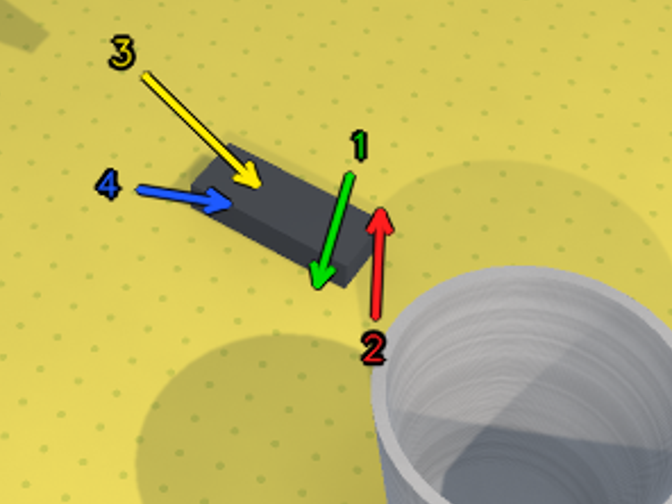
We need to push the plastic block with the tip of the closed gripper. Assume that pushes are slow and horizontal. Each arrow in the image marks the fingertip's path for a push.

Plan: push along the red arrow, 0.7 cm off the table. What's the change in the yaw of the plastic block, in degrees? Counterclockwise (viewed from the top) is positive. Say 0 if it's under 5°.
33
